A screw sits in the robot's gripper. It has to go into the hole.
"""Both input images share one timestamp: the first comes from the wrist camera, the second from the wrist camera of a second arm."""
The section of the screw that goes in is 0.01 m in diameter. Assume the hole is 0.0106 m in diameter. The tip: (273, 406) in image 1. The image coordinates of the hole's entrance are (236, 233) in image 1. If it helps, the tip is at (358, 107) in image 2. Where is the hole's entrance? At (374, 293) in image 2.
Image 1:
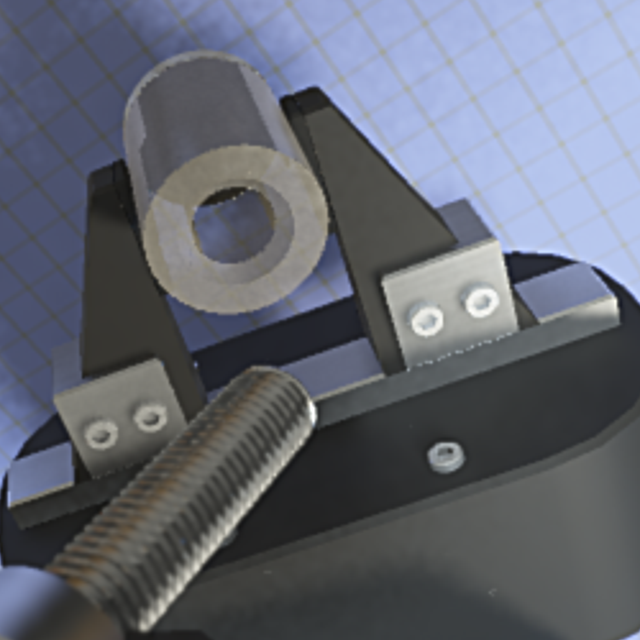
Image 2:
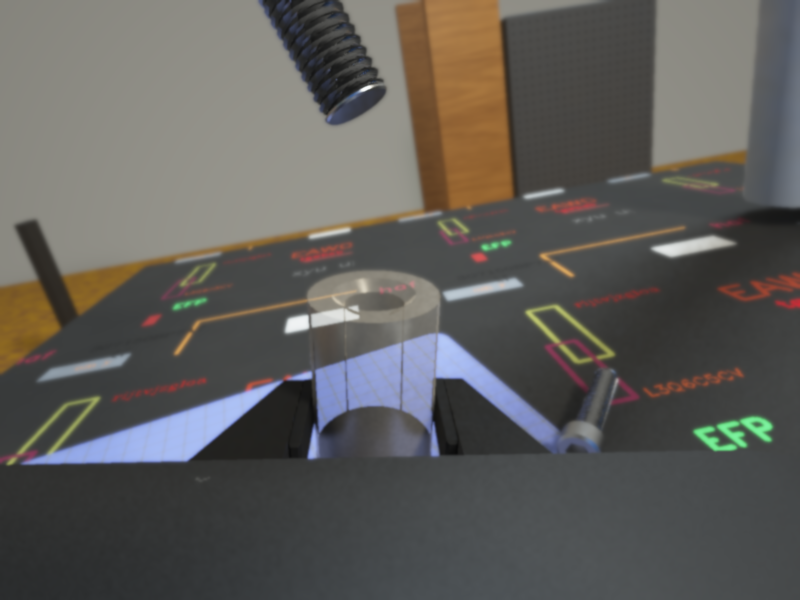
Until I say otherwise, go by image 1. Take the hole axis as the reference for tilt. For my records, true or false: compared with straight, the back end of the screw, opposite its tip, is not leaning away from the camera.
True
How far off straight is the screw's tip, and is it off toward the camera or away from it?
16°, away from the camera
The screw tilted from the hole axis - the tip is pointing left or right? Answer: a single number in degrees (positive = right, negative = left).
30
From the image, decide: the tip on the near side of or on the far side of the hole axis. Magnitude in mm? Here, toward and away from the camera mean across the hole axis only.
4.9 mm to the far side
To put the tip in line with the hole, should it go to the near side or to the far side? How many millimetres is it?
4.9 mm to the near side
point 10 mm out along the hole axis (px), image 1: (248, 271)
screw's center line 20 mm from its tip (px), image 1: (187, 500)
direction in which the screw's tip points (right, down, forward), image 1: [0.50, -0.43, 0.75]
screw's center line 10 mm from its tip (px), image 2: (321, 41)
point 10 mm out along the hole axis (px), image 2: (374, 237)
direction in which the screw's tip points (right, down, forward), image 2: [0.49, 0.87, 0.10]
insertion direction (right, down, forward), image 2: [-0.02, 0.92, 0.38]
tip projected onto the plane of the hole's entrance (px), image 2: (360, 304)
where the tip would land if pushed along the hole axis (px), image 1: (231, 271)
